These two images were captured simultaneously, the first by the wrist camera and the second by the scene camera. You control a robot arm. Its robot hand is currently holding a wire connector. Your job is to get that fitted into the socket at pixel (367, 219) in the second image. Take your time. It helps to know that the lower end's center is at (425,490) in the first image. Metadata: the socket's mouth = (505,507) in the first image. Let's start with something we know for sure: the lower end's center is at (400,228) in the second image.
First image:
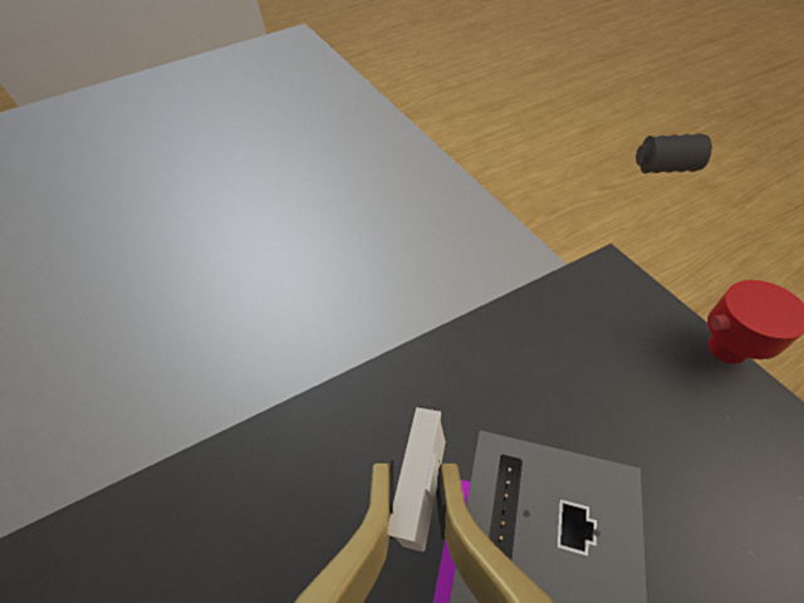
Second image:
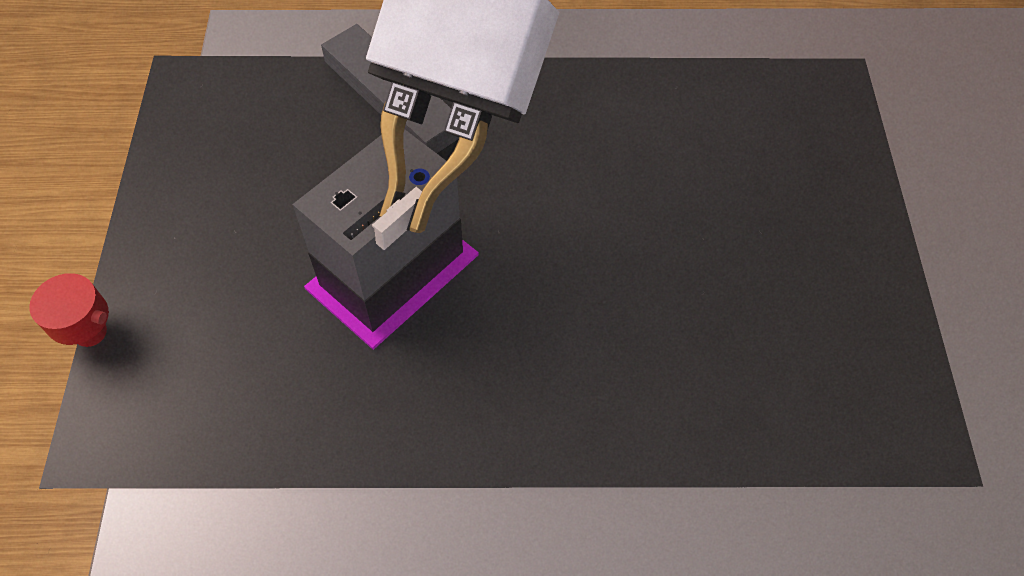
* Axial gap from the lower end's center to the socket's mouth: 11 mm
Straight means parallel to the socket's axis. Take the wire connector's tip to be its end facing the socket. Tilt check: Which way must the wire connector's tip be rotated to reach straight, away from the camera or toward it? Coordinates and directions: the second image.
The tip must be rotated 4° toward the camera.
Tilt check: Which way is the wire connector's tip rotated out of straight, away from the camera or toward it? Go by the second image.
The tip is rotated 4° away from the camera.
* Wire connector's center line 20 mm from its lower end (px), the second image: (399,210)
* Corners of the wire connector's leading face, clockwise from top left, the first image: (425,436), (445,440), (424,552), (401,546)
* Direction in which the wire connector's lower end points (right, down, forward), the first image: [0.17, 0.63, 0.76]
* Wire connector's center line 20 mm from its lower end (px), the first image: (415,469)
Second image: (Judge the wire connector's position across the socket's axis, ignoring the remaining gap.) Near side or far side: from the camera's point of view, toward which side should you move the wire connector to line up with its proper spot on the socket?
Far side
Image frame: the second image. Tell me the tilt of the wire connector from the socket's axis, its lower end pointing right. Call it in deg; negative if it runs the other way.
-3
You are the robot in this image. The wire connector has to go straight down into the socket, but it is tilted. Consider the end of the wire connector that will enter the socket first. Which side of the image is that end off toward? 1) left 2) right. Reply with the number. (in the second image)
1
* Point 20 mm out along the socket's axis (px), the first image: (512,491)
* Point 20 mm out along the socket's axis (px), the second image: (363,199)
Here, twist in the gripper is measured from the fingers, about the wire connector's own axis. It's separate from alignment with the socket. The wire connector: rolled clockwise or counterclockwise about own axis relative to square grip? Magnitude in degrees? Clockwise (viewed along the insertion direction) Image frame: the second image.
Clockwise, 15°
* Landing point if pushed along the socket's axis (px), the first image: (426,499)
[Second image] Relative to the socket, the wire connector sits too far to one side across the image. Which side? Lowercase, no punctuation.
right
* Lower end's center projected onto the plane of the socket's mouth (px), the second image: (402,239)
